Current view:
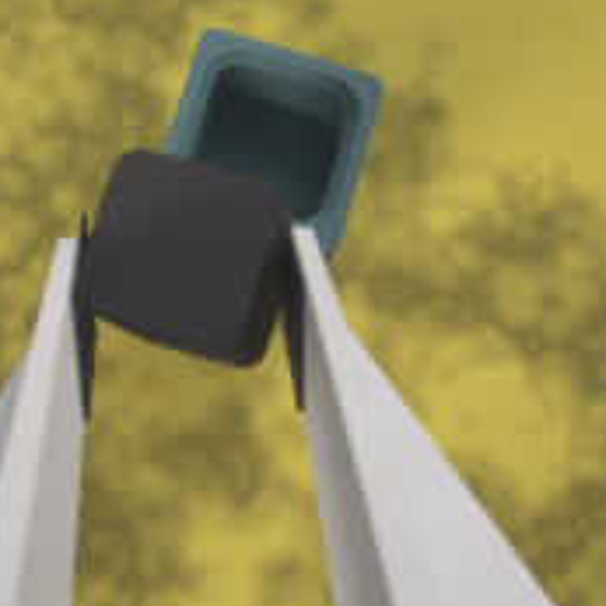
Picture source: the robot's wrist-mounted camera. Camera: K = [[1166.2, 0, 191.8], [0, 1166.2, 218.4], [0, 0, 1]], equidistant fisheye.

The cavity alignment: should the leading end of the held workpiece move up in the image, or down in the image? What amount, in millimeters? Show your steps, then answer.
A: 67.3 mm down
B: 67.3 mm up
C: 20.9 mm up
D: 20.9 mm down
Bottom at (212, 285), cavity at (269, 138)
Gap along the axis ≈ 5.6 mm
Pushed straight in, it lands at (211, 291)
Its miss has a component of 153.7 px down in the image
Scale that way ≈ 7.34 px/mm
Offset = 153.7 / 7.34 = 20.9 mm
Answer: C
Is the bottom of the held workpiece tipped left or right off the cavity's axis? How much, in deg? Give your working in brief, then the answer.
Bottom at (212, 285)
20 mm back along its center line: (188, 260)
If it were straight, that would be at (215, 260)
The difference has a component of 26.9 px left
At about 9.08 px/mm, that's 26.9 / 9.08 = 3.0 mm
Its back end leans asin(3.0 / 20) = 9° that way, so its bottom points right
Answer: right, 9°
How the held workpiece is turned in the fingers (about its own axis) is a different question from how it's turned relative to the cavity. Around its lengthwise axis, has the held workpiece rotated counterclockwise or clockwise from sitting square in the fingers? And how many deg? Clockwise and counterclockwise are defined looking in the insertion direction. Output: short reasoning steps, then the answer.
Across its bottom, its midline runs from (191, 355) to (232, 217)
Square in the fingers, that would run from (215, 358) to (208, 214)
So it's rolled about 20° clockwise
Answer: clockwise, 20°
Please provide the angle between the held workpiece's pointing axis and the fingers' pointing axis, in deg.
38°
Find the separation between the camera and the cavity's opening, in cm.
15.8 cm
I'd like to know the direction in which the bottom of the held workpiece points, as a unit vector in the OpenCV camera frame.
[0.15, 0.20, 0.97]
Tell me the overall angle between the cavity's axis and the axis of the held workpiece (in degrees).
9°
